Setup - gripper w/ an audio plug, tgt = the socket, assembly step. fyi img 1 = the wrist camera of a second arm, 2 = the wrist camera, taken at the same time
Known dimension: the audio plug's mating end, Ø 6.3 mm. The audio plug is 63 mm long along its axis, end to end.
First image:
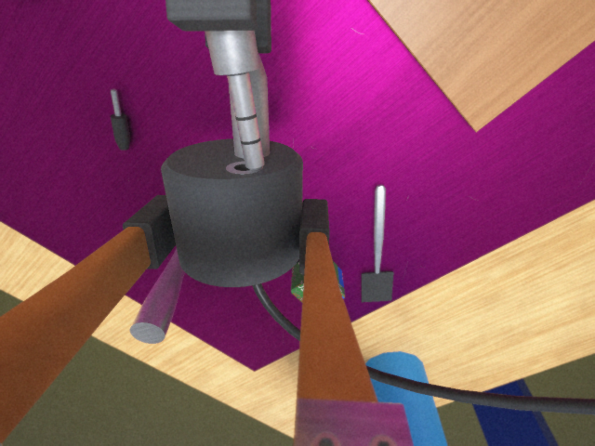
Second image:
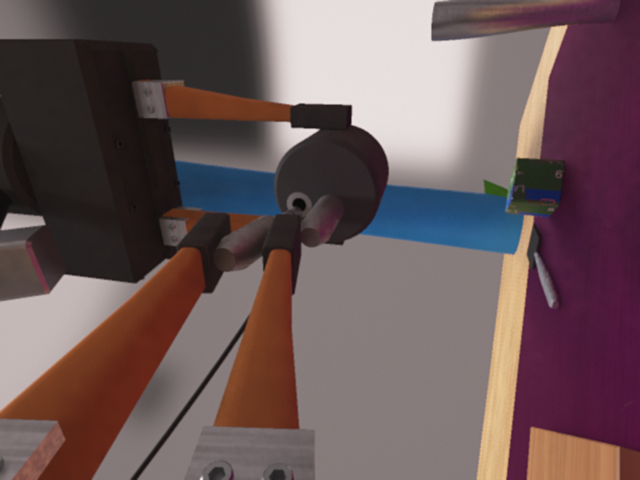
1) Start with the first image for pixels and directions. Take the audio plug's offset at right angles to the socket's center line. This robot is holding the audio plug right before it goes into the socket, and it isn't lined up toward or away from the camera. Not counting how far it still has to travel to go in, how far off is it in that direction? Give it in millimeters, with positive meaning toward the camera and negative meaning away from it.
+1.9 mm
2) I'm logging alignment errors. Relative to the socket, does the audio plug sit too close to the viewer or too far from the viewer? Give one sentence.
It sits too close to the viewer.
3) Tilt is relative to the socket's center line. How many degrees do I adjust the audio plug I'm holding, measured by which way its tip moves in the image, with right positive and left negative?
-7°
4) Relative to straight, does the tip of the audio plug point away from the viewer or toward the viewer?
away
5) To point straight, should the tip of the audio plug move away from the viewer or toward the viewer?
toward
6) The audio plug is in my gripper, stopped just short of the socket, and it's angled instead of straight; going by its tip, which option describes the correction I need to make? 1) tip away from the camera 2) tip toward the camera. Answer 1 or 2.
2
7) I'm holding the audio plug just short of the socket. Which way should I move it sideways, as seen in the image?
Left.
